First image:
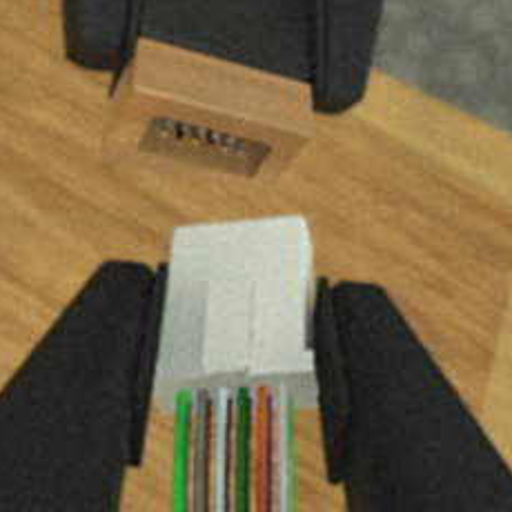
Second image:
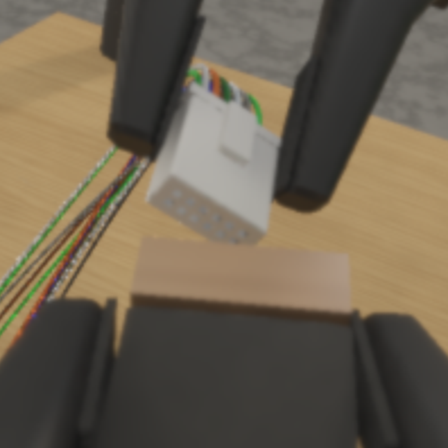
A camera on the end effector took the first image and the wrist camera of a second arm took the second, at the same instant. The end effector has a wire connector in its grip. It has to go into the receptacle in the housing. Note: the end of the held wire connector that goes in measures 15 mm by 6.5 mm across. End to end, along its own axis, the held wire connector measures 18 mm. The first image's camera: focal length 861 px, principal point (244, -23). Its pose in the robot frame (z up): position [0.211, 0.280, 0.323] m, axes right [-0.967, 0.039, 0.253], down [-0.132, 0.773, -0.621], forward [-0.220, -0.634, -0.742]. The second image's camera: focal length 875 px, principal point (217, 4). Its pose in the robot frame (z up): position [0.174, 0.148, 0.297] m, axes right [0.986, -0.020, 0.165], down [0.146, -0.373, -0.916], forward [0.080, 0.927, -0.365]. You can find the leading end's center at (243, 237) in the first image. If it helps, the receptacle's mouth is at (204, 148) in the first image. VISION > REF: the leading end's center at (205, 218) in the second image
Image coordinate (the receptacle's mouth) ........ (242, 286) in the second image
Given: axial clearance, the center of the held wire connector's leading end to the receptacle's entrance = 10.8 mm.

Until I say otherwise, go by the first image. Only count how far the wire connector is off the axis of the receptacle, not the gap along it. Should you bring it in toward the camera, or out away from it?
In toward the camera
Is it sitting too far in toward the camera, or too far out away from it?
Too far out away from it
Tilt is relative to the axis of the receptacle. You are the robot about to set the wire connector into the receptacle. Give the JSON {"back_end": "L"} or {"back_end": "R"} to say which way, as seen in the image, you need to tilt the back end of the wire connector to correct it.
{"back_end": "R"}
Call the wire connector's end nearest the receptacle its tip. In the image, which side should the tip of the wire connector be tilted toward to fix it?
Left
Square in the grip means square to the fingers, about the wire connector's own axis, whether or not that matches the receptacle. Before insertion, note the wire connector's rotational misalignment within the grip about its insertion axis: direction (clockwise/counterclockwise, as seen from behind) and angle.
Counterclockwise, 17°
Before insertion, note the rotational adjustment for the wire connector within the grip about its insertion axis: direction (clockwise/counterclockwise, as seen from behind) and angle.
Clockwise, 17°
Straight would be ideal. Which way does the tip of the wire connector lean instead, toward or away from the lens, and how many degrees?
Away from the lens, 2°
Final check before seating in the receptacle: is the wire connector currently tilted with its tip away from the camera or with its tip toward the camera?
It is tilted with its tip 2° away from the camera.
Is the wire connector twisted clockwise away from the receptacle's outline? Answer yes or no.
No
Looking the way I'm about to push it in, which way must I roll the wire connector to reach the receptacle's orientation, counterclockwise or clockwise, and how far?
Clockwise, 33°.
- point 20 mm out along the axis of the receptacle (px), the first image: (199, 299)
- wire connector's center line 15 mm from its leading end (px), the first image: (236, 363)
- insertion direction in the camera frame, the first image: [-0.01, -0.64, 0.77]
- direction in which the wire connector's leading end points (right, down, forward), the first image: [0.04, -0.61, 0.79]
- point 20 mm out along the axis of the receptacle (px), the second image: (251, 168)
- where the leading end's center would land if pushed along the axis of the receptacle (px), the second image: (196, 286)
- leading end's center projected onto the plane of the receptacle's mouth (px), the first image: (242, 161)
